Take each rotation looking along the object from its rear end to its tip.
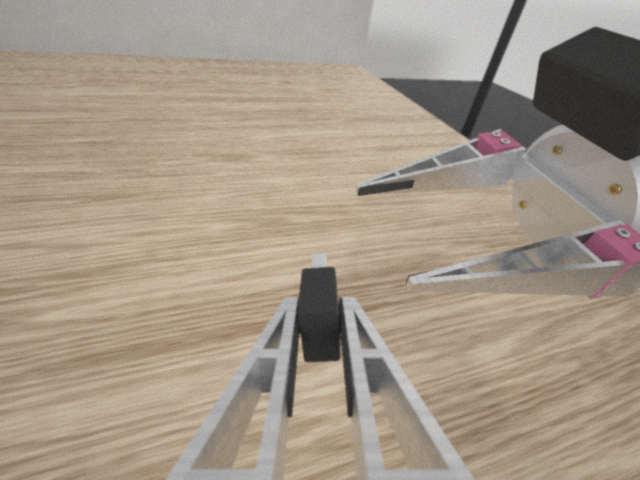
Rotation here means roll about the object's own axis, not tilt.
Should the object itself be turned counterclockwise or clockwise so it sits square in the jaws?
clockwise
